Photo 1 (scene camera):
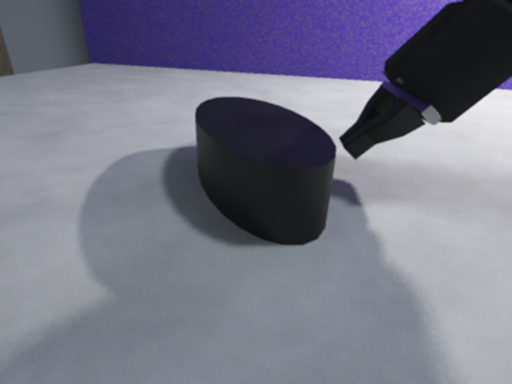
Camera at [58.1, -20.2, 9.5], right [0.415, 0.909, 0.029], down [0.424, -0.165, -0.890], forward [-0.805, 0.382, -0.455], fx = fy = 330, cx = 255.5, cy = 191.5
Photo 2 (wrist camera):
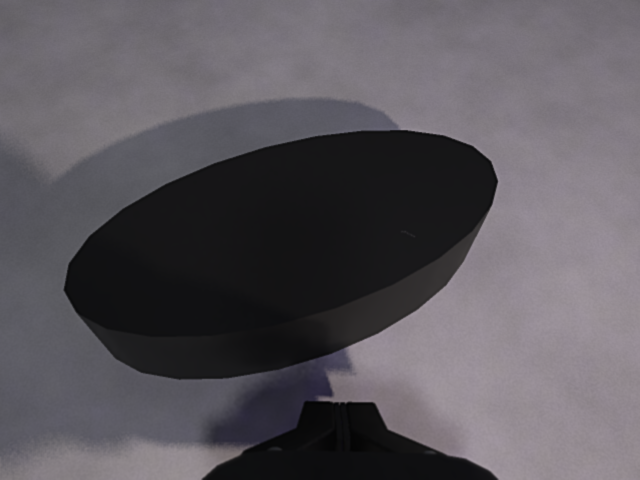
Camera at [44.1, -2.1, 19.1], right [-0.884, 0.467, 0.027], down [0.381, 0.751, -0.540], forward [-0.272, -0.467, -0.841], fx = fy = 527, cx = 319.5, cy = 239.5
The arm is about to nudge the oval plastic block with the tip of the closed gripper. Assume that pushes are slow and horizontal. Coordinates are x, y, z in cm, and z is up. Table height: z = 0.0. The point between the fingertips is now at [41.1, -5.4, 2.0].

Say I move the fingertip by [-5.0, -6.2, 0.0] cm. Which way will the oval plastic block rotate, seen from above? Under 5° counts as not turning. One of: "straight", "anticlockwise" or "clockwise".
anticlockwise
